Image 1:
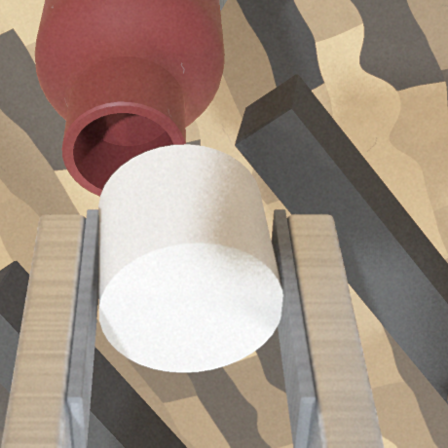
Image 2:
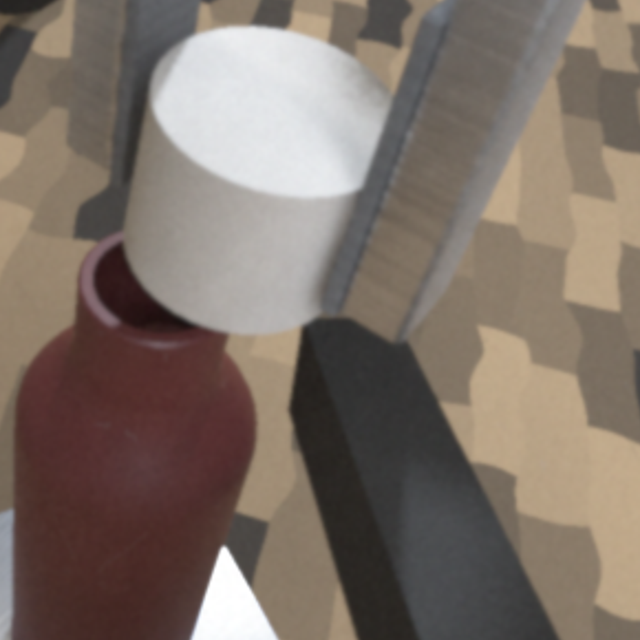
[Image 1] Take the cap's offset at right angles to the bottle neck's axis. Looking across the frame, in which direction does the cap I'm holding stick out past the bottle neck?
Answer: To the right.
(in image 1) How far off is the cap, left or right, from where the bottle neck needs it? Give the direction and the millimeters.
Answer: 10 mm right
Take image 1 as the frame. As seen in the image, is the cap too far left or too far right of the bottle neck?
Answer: Too far right
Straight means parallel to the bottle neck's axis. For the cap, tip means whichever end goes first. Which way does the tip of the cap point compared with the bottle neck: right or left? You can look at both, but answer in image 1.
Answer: Left
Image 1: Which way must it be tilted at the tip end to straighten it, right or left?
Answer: right
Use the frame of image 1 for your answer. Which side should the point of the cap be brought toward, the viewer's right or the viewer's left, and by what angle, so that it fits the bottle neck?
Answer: The viewer's right, 3.6°
